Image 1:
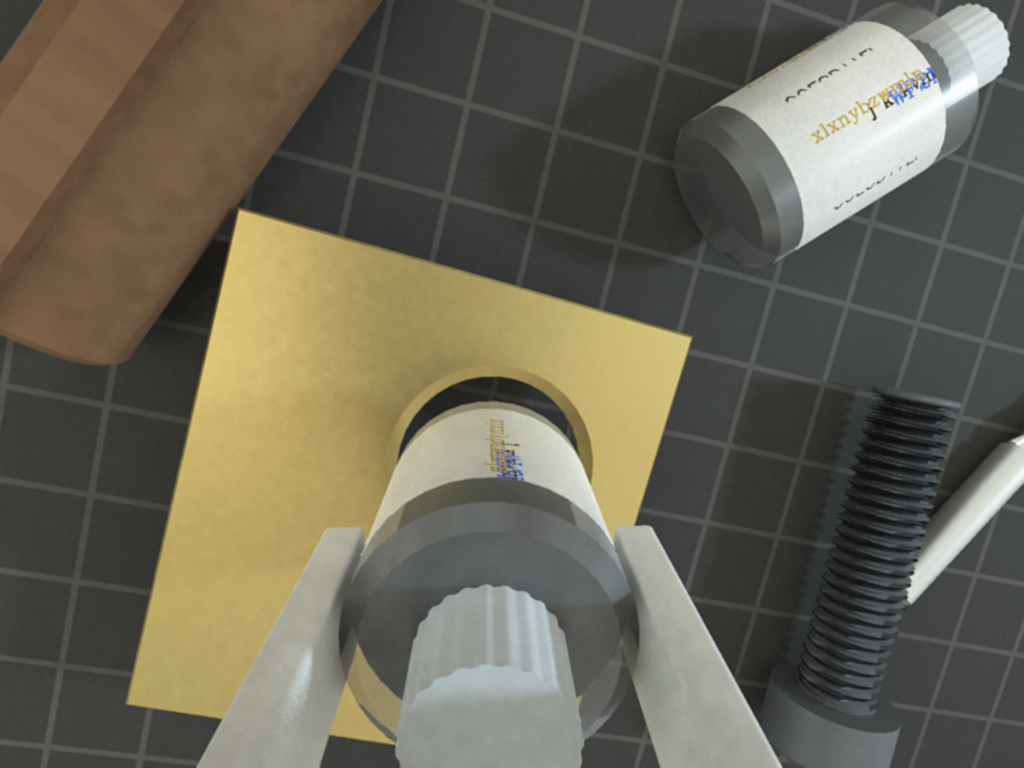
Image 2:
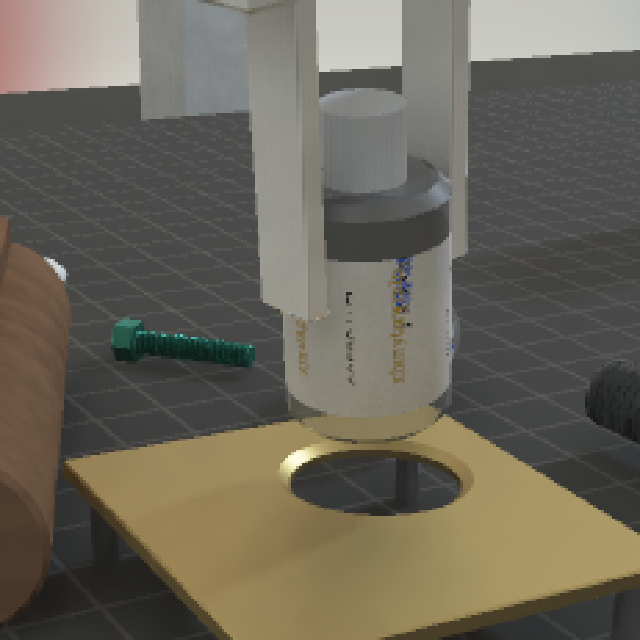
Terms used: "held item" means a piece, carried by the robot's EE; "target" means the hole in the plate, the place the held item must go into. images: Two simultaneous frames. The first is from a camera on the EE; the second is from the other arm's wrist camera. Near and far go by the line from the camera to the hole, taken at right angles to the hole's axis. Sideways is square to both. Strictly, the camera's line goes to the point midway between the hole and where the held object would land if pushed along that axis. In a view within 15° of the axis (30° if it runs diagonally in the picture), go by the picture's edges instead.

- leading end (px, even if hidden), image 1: (489, 490)
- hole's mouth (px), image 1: (491, 469)
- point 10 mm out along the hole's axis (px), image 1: (499, 486)
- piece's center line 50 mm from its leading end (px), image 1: (489, 710)
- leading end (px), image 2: (368, 409)
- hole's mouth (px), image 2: (375, 474)
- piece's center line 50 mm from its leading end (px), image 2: (362, 129)
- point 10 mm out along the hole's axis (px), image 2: (377, 422)
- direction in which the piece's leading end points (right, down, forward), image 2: [0.02, 0.82, 0.58]
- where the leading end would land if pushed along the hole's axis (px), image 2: (366, 476)
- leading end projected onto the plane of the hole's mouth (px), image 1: (479, 467)

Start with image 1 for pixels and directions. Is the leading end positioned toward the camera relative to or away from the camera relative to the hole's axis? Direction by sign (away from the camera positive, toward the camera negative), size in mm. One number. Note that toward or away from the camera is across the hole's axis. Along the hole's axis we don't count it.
-1.1

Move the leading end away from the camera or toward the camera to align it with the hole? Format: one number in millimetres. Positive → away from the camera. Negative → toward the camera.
1.1

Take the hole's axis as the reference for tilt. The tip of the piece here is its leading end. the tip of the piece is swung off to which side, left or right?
right

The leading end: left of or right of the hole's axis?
left

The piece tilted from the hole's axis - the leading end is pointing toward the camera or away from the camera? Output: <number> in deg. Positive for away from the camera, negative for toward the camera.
0
